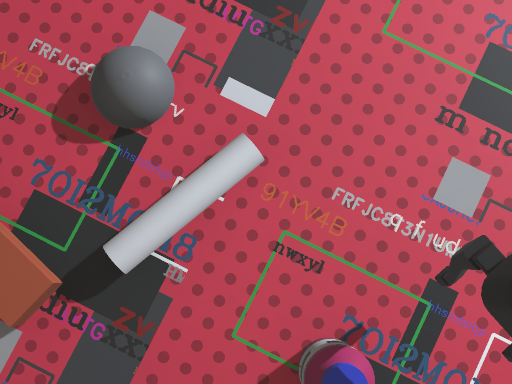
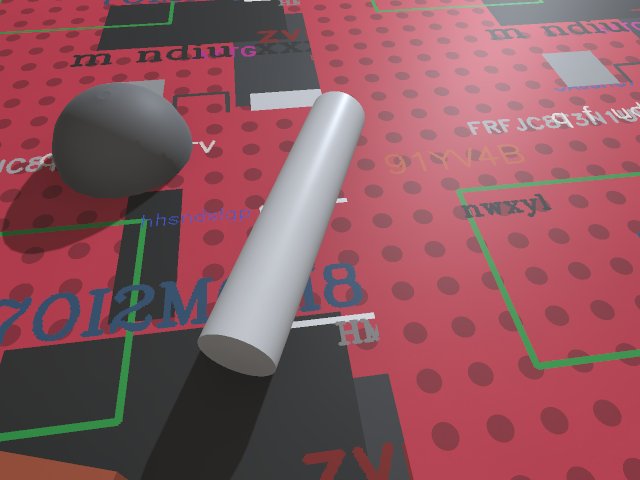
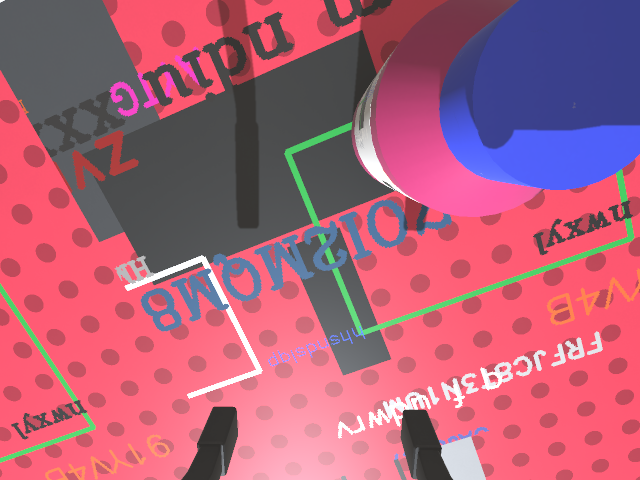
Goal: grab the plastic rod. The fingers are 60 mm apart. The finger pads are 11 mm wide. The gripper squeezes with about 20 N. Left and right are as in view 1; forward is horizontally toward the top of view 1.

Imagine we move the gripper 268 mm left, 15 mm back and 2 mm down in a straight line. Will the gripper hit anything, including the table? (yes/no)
yes
